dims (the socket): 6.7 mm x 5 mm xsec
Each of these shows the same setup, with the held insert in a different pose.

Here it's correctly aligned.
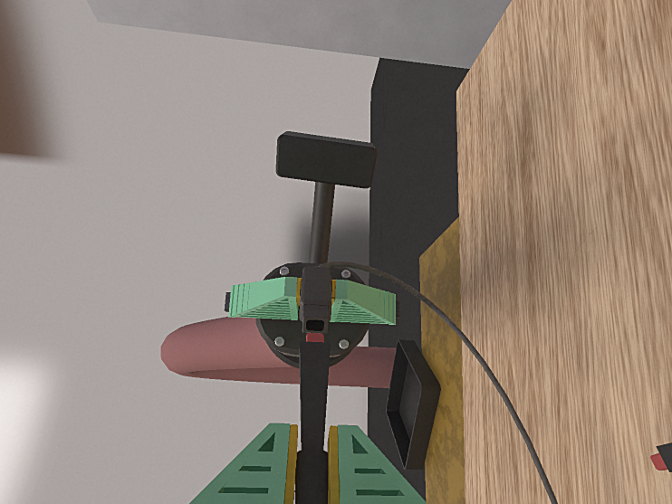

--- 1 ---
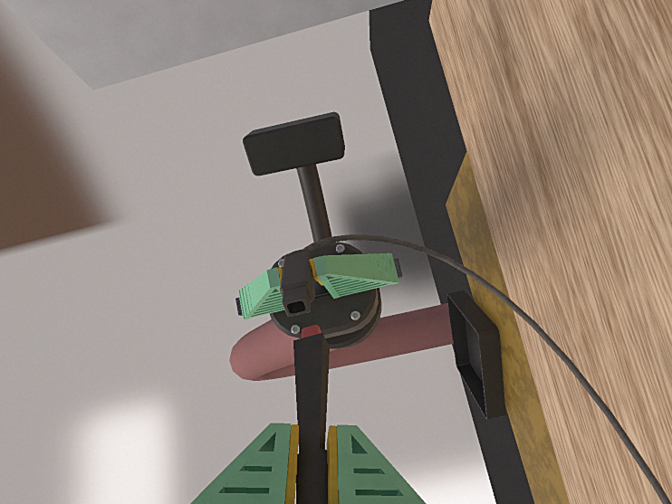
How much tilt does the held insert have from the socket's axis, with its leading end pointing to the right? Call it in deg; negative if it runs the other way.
-1
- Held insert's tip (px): (311, 330)

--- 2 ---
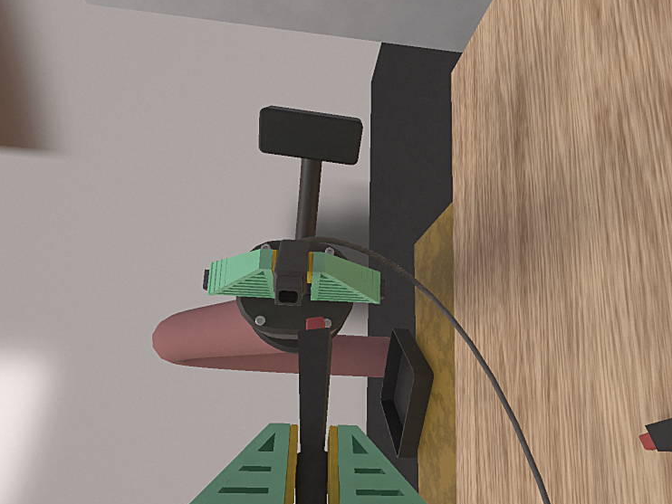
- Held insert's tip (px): (315, 321)

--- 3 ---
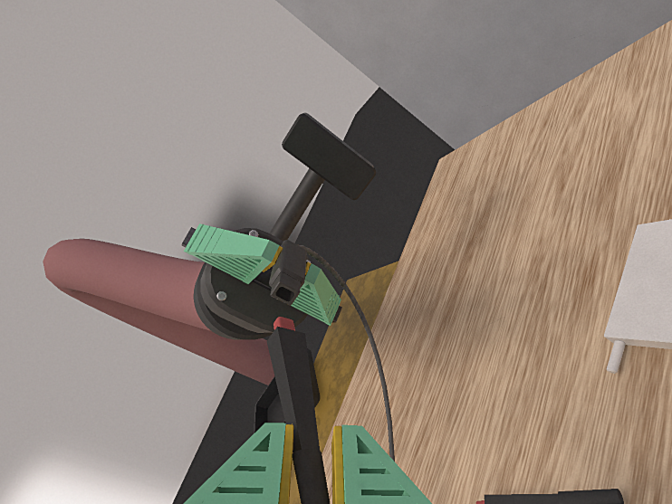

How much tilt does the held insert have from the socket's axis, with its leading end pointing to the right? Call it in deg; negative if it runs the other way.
-13
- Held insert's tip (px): (283, 322)

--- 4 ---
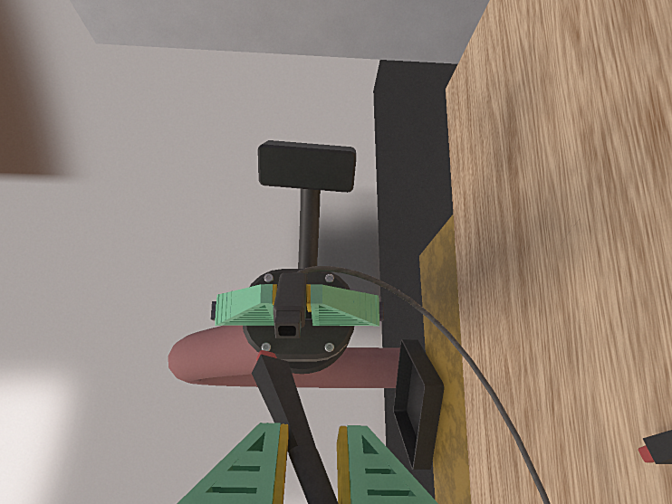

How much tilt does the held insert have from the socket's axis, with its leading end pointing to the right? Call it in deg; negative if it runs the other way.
-18
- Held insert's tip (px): (265, 356)

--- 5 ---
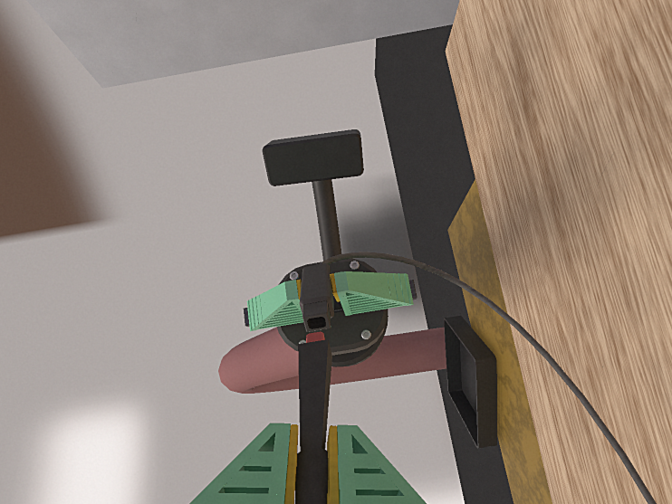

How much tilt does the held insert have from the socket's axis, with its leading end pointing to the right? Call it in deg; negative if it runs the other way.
0
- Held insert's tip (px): (315, 337)

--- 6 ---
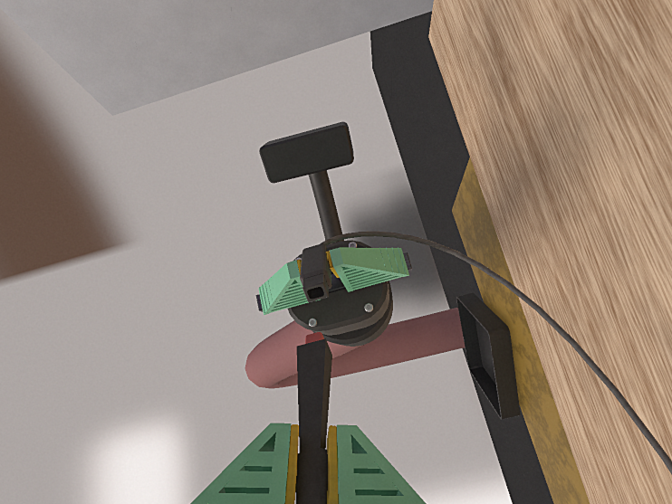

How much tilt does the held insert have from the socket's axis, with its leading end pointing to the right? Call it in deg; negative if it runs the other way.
0
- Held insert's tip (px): (314, 337)

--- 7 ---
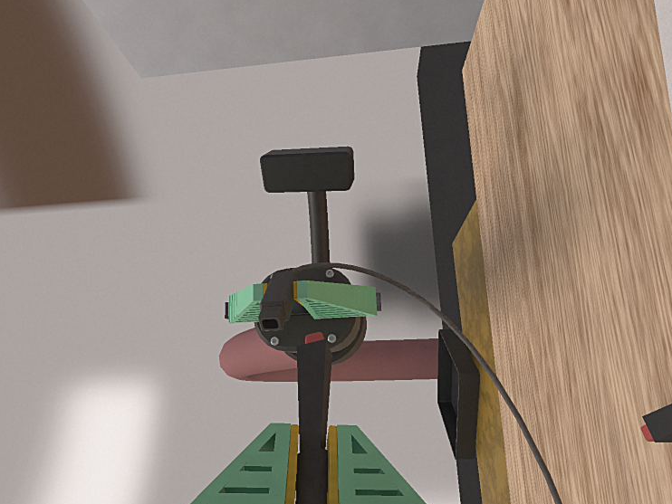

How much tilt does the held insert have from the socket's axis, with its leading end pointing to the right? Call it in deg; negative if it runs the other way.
-6
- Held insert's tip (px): (314, 337)
